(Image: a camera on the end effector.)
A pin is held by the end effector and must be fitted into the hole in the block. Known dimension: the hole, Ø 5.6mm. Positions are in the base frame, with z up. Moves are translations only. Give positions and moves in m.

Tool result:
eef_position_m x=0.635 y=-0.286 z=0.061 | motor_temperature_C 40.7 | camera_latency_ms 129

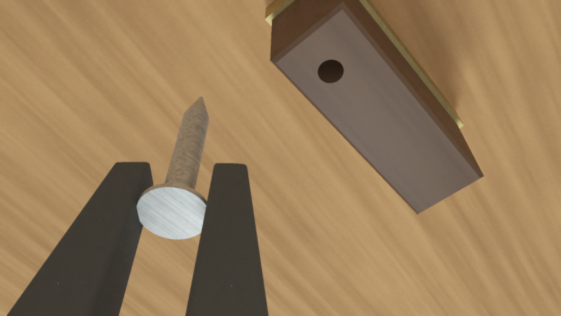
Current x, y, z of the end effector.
x=0.635 y=-0.286 z=0.061

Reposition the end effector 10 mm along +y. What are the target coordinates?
x=0.635 y=-0.276 z=0.061
